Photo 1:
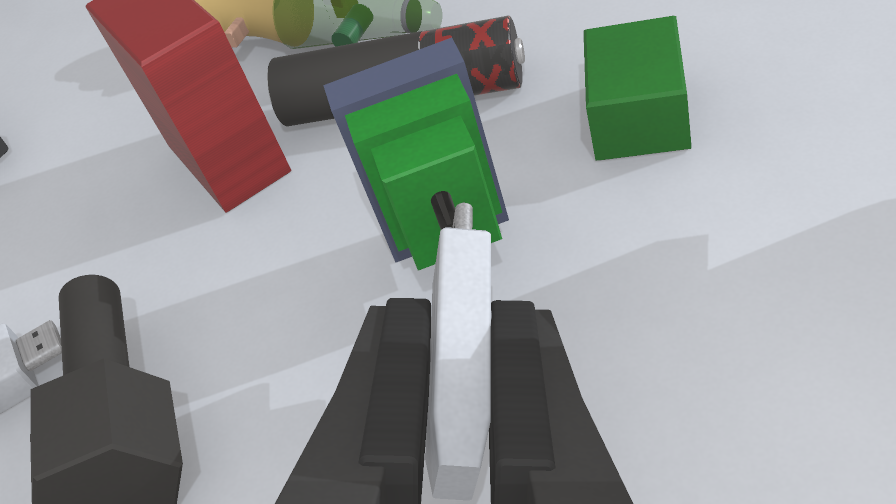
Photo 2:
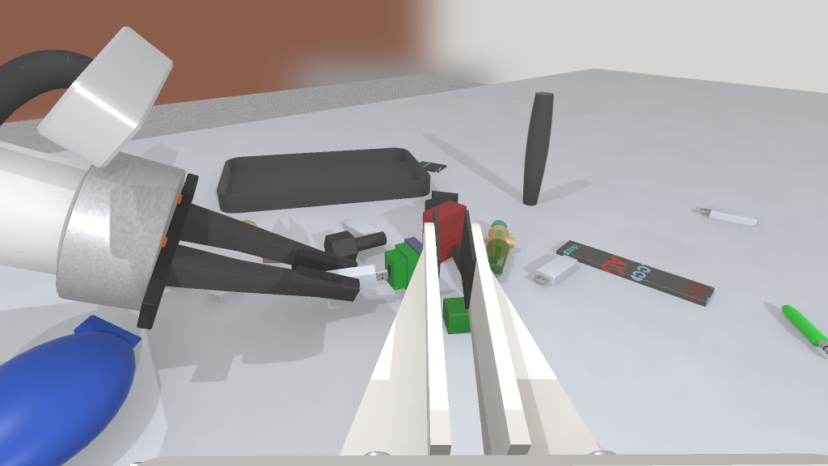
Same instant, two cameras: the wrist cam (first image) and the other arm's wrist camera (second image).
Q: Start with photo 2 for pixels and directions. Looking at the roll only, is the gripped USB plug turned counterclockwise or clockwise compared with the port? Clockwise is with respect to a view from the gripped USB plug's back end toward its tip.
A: clockwise

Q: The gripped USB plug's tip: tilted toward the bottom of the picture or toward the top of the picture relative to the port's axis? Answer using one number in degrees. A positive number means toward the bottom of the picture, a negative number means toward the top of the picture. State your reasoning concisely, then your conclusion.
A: Tip at (387, 274)
10 mm back along its center line: (371, 276)
If it were straight, that would be at (372, 277)
The difference has a component of 1.8 px toward the top of the picture
At about 1.68 px/mm, that's 1.8 / 1.68 = 1.1 mm
Its back end leans asin(1.1 / 10) = 6° that way, so its tip points toward the bottom of the picture
Answer: 6

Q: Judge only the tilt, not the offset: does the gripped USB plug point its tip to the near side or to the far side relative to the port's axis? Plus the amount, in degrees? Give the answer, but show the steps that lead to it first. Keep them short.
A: If it were straight, the gripped USB plug would be seen about 70° from end-on
It's seen about 87° from end-on
Its back end leans 87 - 70 = 17° to the far side, so its tip points to the near side
Answer: near side, 17 degrees

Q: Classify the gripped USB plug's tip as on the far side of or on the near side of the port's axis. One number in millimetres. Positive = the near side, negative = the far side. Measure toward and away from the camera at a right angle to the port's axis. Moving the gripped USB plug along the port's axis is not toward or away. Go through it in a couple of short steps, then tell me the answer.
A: Photo 2: tip at (387, 274), port at (389, 271)
Photo 1: tip at (461, 219), port at (445, 212)
Let g be the gap along the axis, d the offset away from photo 2's camera, and s the offset downward in photo 2
s ≈ 1.5 mm
In photo 2 it looks 1.5 mm out along the axis: 0.94 g + 0.35 d = 1.5
In photo 1 it looks 1.9 mm across the axis (right is positive): -0.85 d + 0.52 s = 1.9
Solving: g = 2.1 mm, d = -1.3 mm
Answer: 1.3

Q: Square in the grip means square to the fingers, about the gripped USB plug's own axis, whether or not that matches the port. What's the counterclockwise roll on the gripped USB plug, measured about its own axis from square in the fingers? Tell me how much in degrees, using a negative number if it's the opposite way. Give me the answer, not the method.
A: -5

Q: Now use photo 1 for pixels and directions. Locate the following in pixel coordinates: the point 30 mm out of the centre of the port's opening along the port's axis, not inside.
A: (505, 360)

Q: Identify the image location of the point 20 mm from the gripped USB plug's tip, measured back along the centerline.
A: (459, 332)

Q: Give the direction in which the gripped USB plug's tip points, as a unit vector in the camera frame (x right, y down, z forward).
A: [0.03, -0.79, 0.61]

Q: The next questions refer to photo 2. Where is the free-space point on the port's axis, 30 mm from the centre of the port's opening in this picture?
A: (342, 282)

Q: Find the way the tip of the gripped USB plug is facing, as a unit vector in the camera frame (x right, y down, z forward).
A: [0.98, -0.13, 0.11]

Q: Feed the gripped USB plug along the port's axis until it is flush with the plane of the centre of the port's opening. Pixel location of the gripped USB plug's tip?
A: (390, 273)

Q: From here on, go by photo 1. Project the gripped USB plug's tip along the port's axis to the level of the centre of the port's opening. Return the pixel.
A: (458, 210)

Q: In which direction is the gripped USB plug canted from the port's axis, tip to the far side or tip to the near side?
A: near side

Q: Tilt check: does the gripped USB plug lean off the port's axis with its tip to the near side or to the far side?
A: near side
